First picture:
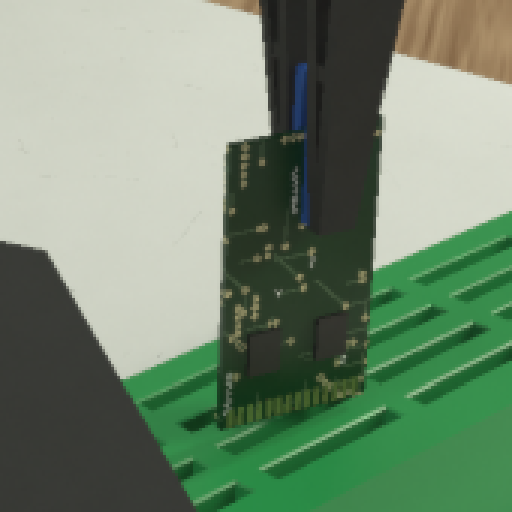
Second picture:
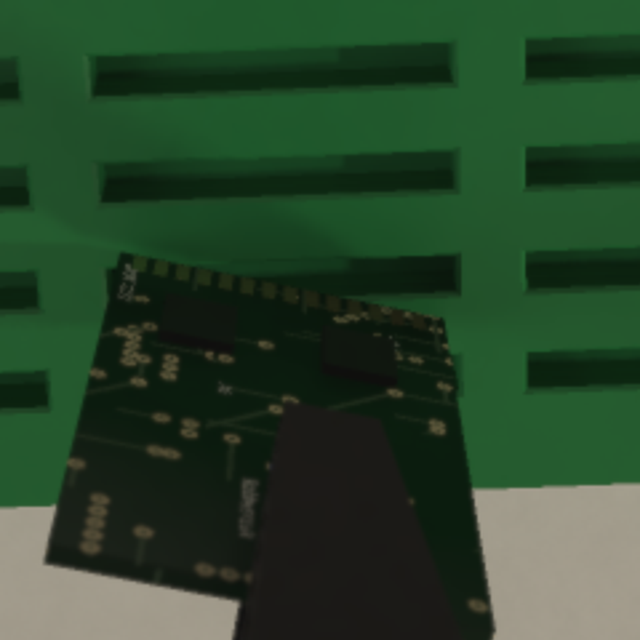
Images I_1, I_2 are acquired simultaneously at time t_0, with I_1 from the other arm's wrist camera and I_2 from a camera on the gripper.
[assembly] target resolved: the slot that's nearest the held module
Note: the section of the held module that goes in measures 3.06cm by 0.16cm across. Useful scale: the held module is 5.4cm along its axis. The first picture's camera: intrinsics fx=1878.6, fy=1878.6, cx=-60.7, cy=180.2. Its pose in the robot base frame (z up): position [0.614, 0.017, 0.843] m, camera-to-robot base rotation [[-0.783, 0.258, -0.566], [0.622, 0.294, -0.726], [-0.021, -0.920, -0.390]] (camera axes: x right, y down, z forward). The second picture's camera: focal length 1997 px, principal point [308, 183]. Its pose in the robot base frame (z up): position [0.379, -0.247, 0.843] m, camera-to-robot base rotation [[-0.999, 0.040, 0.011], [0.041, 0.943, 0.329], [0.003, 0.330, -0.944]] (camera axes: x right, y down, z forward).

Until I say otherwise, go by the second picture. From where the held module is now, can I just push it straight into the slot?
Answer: Not yet. Roll the held module 15 deg anticlockwise, as seen from its tail end. Then slide it straight in.
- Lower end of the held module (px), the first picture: [291, 410]
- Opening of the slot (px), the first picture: [289, 418]
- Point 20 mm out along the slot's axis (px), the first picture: [295, 319]
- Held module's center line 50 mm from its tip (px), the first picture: [304, 152]
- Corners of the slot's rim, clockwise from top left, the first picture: [218, 445], [341, 385], [357, 393], [234, 453]
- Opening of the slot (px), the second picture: [281, 281]
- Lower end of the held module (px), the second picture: [281, 292]
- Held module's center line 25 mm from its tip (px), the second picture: [277, 408]
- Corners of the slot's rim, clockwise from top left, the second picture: [104, 269], [456, 256], [457, 293], [107, 307]
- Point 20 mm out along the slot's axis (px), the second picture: [279, 371]
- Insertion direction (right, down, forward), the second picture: [0.00, -0.33, 0.94]
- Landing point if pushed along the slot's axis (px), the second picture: [281, 284]
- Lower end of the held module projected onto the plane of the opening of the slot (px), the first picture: [290, 419]
